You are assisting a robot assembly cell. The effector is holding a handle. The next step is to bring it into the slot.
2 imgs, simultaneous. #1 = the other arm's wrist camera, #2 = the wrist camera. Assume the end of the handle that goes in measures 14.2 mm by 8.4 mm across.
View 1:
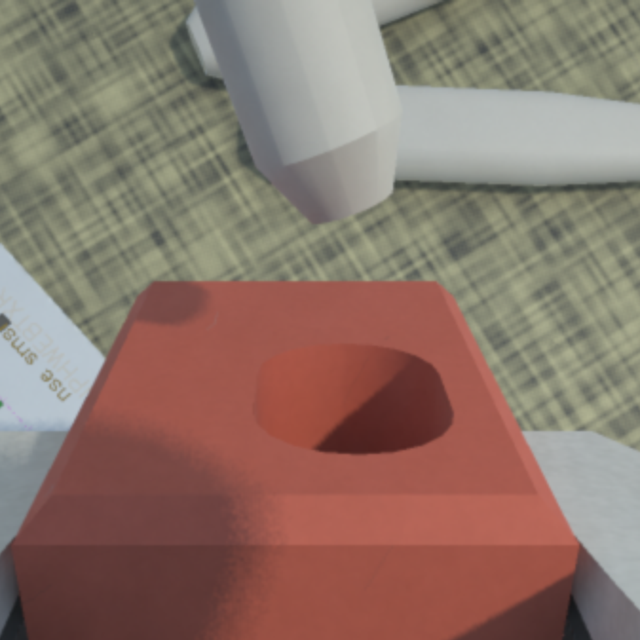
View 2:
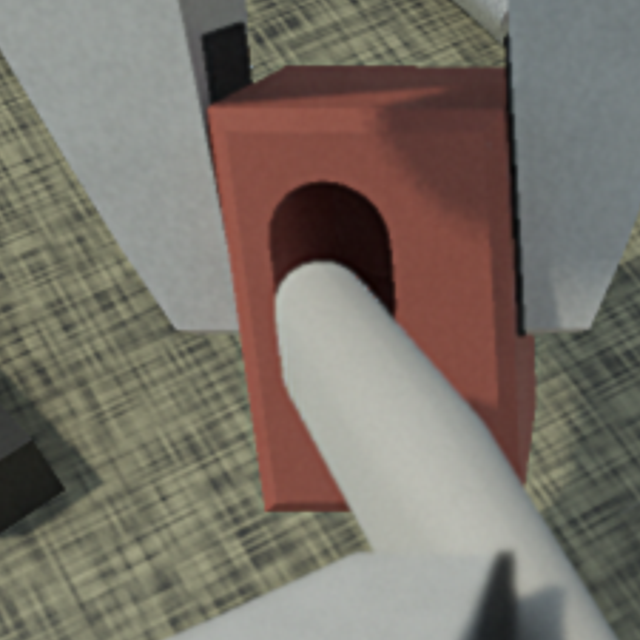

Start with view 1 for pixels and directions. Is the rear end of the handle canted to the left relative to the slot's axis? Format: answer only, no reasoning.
Yes

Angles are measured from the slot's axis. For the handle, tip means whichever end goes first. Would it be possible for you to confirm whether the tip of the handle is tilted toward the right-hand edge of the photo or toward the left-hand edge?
It is tilted toward the right-hand edge.

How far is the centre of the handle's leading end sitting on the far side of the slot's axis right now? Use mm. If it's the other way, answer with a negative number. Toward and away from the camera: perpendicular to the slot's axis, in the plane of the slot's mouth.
2

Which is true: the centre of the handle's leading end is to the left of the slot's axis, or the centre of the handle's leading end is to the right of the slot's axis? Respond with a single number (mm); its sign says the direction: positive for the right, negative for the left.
0

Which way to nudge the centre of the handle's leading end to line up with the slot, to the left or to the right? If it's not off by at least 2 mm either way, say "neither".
neither

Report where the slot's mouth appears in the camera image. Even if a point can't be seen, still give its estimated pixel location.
x=350, y=391

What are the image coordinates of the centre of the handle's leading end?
x=349, y=199

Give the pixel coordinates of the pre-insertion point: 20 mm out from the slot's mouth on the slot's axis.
x=362, y=33

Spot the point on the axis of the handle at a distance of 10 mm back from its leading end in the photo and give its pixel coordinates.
x=289, y=19

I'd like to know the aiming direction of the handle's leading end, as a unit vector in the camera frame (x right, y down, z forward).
[0.35, 0.81, 0.47]

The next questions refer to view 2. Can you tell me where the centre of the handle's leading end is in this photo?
x=318, y=329

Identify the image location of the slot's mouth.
x=333, y=273

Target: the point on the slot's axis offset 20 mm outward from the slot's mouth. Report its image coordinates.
x=293, y=329

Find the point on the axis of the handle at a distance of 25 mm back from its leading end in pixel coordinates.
x=376, y=413

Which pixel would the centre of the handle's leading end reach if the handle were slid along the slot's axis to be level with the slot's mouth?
x=338, y=298

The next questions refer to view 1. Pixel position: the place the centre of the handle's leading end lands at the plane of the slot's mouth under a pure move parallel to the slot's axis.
x=344, y=376
